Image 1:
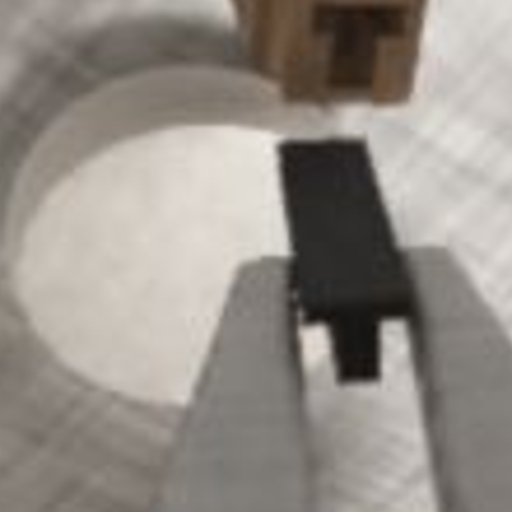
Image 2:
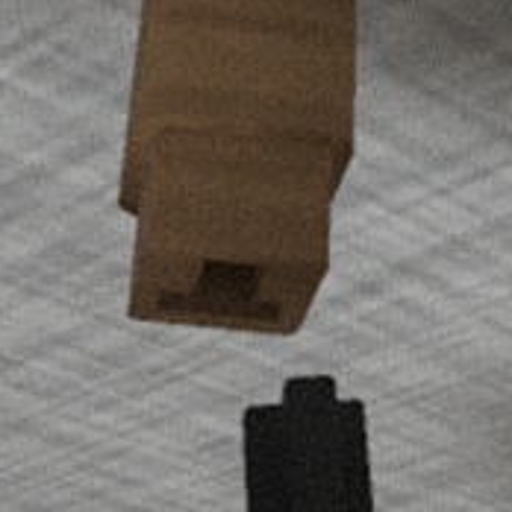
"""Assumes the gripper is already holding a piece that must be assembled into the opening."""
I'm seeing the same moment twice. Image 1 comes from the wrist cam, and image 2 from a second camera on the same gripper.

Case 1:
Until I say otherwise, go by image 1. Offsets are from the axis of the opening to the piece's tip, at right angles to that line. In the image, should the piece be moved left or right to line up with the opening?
Right
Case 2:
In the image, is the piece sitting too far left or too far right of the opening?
Left
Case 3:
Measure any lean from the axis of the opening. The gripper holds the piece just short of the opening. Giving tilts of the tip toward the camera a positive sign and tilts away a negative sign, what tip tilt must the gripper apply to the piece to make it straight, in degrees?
+7.2°
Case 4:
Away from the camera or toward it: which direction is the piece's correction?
Toward the camera.
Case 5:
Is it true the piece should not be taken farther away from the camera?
Yes
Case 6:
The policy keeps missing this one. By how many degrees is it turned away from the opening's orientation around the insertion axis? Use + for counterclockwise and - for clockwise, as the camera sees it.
7.9°
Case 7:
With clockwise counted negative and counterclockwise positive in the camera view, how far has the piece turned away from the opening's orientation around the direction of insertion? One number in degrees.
+7.9°
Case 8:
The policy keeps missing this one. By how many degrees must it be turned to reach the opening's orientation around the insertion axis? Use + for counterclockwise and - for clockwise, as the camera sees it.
-7.9°
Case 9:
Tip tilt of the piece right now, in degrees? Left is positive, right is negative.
-3.9°
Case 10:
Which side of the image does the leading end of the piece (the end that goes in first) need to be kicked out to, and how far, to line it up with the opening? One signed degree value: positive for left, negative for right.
3.9°
